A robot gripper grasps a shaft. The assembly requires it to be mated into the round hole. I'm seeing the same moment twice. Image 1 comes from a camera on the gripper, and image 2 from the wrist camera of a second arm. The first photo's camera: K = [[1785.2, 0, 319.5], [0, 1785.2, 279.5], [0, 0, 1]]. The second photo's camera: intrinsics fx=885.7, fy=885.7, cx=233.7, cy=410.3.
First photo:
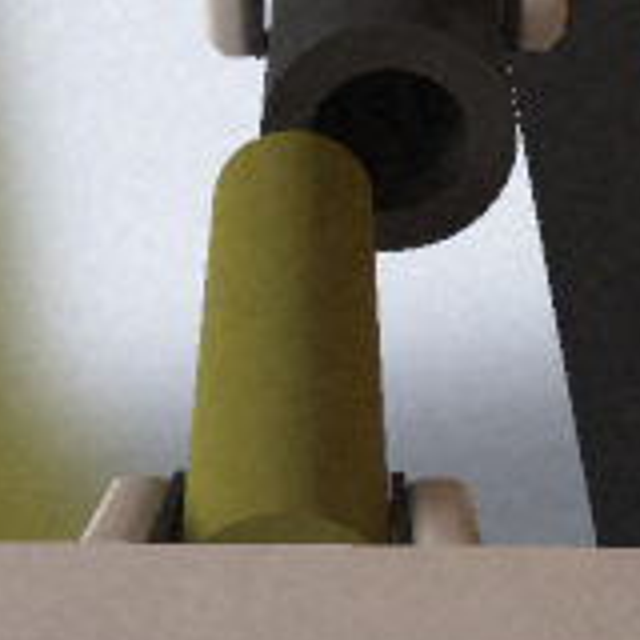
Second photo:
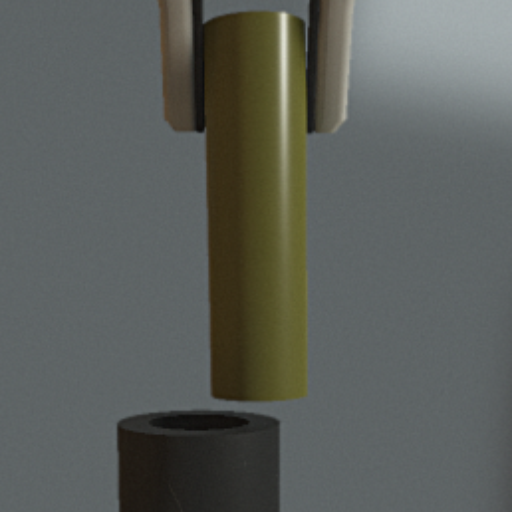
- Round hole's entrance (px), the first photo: [388, 141]
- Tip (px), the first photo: [292, 201]
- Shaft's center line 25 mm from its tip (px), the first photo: [289, 343]
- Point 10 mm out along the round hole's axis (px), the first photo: [390, 191]
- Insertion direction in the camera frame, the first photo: [0.01, -0.54, 0.84]
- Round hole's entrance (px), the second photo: [198, 421]
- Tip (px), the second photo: [259, 395]
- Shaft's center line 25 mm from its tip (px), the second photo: [257, 240]
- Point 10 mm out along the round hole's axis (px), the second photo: [198, 359]
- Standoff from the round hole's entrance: 0.37 cm
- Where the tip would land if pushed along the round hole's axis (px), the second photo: [259, 417]
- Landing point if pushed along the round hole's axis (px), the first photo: [293, 182]

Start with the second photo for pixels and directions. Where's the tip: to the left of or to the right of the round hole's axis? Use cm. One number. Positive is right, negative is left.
0.98

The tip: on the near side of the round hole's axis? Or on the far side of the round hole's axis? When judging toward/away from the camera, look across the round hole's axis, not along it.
Far side

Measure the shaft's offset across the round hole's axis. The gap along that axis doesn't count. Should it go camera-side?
Yes.
